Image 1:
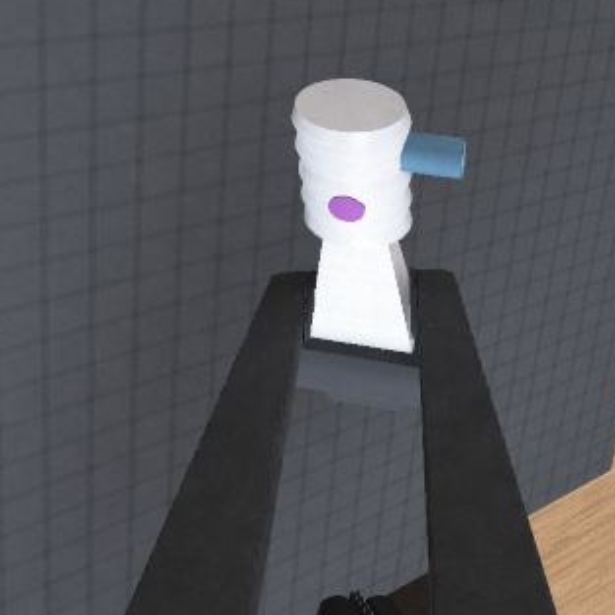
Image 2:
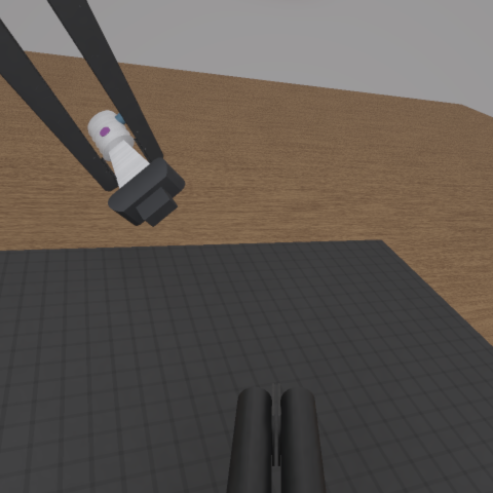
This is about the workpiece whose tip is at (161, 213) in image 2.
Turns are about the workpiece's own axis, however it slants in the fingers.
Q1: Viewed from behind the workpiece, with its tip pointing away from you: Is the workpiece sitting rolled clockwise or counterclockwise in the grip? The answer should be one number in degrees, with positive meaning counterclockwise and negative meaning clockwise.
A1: -11
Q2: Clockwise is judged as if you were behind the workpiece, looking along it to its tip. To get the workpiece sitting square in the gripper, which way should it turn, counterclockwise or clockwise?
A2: counterclockwise
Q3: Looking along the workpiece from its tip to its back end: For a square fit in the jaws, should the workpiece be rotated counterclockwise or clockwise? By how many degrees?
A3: clockwise, 11°
